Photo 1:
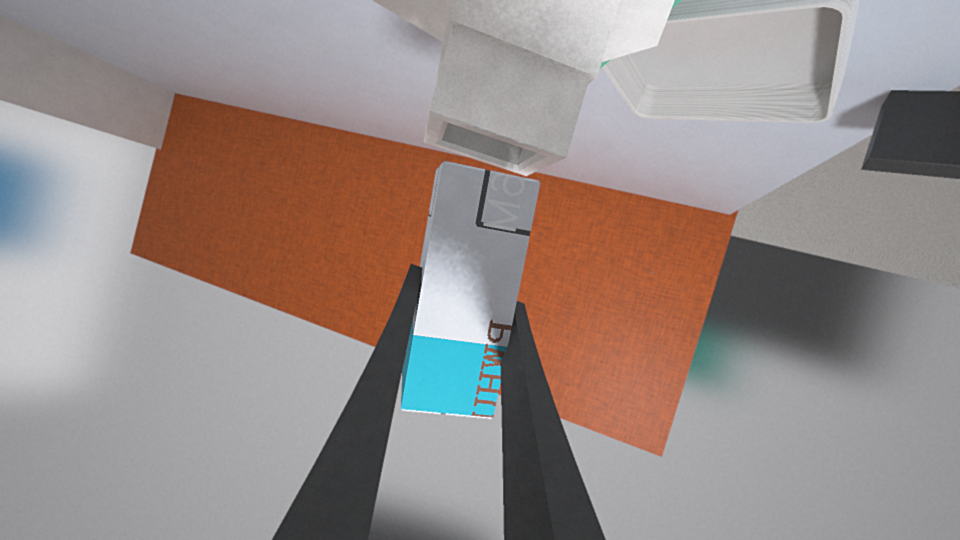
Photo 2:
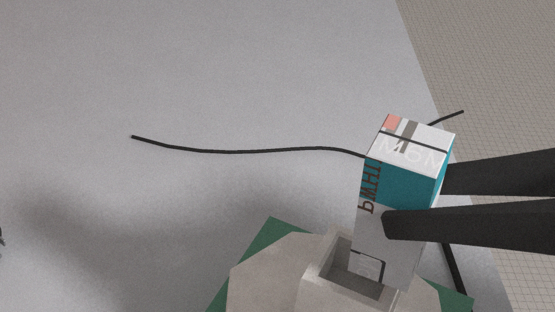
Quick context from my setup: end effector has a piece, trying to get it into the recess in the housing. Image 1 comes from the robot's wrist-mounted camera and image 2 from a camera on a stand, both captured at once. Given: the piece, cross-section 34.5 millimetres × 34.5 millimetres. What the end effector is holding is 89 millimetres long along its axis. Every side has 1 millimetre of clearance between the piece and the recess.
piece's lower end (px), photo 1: (484, 174)
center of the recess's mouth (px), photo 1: (486, 149)
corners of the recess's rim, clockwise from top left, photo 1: (448, 124), (540, 155), (516, 169), (440, 144)
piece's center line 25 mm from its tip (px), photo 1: (472, 238)
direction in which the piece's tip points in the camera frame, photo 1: [0.18, -0.98, -0.12]
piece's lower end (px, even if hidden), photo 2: (386, 259)
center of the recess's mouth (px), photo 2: (358, 265)
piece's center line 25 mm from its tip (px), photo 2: (392, 231)
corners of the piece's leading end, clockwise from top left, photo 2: (368, 230), (423, 249), (405, 292), (348, 270)
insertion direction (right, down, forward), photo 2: [-0.13, 0.77, 0.63]
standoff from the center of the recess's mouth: 12 mm
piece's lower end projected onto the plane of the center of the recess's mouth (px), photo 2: (381, 274)
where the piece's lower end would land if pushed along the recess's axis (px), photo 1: (493, 142)
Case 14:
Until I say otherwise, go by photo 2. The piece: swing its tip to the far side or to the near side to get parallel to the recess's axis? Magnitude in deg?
6° to the near side
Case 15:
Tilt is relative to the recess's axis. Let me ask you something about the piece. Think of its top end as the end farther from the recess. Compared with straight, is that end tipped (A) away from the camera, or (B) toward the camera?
B
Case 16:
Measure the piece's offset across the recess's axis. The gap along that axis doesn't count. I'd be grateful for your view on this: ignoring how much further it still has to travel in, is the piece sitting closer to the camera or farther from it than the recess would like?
closer
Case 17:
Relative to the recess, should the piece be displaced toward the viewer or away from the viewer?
Away from the viewer
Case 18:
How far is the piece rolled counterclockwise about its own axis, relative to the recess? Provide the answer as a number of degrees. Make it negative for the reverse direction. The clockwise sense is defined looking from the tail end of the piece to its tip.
-1
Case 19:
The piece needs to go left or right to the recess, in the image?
Left
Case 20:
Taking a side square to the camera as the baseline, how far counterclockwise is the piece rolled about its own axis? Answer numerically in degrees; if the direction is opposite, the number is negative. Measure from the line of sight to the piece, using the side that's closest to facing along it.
-9
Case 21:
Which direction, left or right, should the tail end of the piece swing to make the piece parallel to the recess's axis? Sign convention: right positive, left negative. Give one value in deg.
+4
